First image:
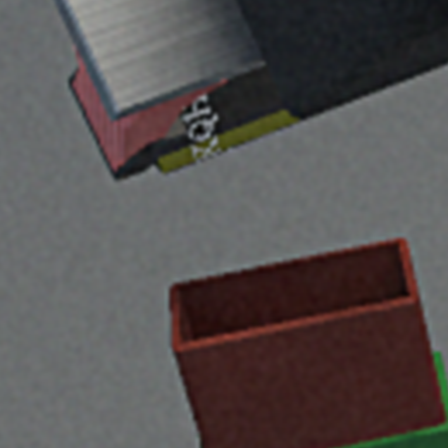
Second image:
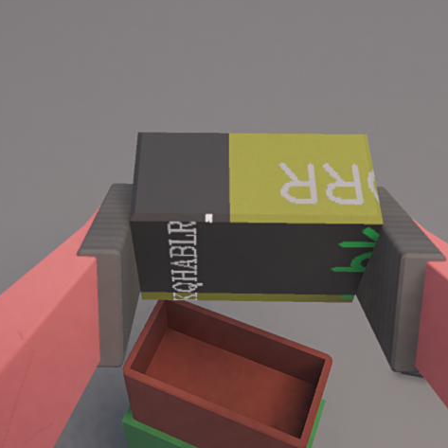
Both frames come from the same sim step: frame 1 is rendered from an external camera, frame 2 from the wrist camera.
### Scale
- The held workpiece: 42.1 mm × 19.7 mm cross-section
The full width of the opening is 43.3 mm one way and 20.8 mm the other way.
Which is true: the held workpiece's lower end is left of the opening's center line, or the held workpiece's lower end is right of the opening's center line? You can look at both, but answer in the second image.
Right
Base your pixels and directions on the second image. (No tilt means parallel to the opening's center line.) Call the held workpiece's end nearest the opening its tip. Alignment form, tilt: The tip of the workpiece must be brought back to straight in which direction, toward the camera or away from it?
The tip must be brought back 3° toward the camera.
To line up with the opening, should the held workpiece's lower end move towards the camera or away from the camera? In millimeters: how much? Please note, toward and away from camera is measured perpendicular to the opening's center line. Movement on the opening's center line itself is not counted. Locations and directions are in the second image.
7 mm towards
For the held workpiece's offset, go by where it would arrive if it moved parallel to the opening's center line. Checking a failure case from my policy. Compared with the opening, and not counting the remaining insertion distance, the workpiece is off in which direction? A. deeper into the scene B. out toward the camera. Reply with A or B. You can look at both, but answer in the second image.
A
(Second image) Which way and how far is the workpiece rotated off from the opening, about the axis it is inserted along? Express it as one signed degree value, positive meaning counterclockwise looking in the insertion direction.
+22°
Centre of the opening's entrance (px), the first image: (292, 291)
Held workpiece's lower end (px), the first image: (247, 114)
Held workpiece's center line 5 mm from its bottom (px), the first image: (241, 91)
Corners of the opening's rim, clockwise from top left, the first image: (177, 286), (398, 241), (409, 296), (180, 344)
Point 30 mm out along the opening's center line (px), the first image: (256, 156)
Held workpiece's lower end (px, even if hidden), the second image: (245, 260)
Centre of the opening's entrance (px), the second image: (227, 363)
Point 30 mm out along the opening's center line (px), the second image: (232, 301)
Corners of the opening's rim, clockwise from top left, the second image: (165, 299), (325, 359), (300, 439), (129, 368)
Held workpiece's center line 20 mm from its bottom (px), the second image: (250, 207)
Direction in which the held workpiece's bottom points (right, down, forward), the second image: [0.01, 0.61, 0.79]
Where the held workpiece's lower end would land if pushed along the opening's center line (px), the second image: (238, 337)
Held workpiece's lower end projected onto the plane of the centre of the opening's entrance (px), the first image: (289, 271)
